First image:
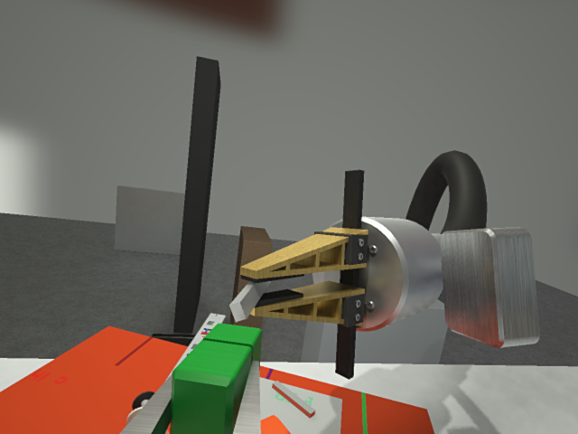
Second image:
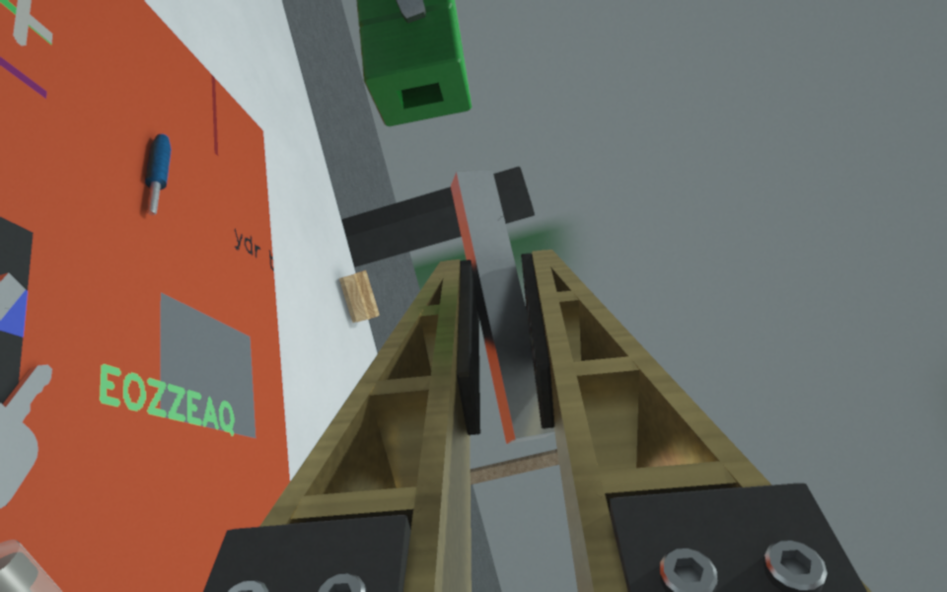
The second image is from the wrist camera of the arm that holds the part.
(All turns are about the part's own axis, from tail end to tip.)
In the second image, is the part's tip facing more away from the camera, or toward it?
Away
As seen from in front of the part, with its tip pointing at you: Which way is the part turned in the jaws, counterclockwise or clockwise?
Counterclockwise
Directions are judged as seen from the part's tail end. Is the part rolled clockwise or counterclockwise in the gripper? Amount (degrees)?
21 deg clockwise
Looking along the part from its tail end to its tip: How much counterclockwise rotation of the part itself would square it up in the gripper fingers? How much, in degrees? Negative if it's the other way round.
21
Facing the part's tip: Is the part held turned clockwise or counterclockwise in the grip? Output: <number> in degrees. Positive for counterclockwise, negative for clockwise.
21
